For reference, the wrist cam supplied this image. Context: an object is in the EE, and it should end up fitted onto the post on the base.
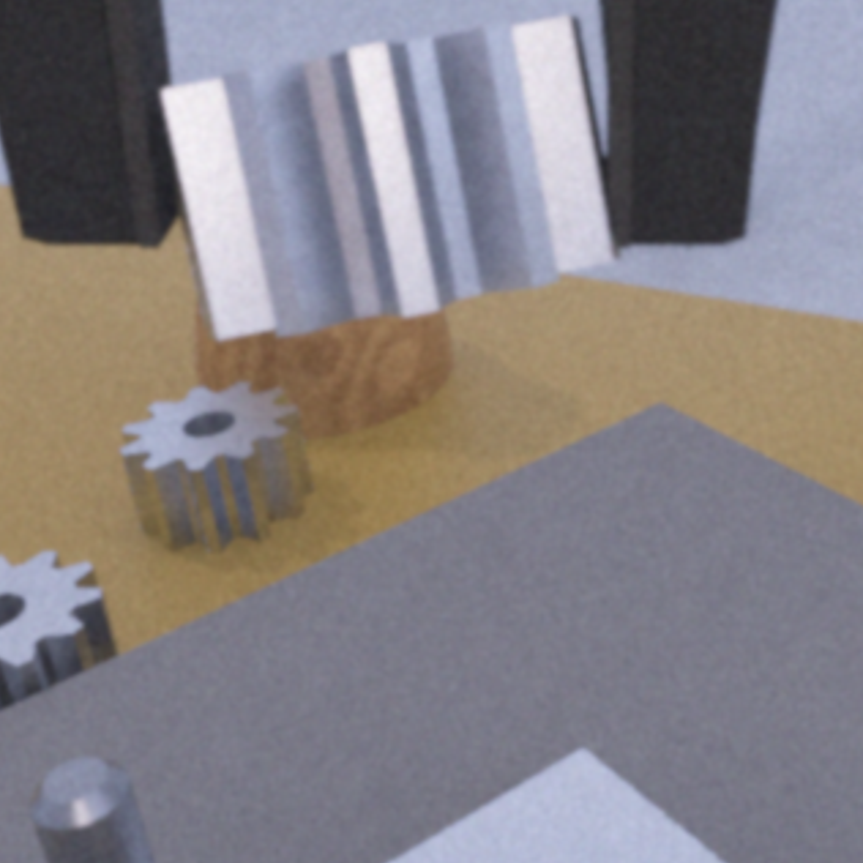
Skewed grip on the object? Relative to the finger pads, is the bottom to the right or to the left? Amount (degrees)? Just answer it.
Right, 10°
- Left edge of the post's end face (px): (42, 788)
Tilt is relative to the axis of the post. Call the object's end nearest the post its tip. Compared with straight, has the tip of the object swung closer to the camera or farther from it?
closer
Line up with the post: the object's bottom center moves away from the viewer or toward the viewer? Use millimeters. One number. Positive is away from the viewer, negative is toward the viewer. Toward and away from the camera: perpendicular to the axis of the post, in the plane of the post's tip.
-4.2
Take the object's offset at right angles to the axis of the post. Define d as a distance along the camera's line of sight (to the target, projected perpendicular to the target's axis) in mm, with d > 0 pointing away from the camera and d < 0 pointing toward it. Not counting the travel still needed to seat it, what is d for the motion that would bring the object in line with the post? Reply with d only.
-4.2
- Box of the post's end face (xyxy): [42, 757, 108, 802]
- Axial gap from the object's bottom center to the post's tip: 25.5 mm
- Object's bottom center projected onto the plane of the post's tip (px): (470, 629)
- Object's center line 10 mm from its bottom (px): (382, 125)
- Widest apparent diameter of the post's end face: 69 px
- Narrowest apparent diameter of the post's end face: 40 px
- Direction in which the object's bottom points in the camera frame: [0.18, 0.97, 0.16]
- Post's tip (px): (75, 779)
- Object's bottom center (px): (415, 289)
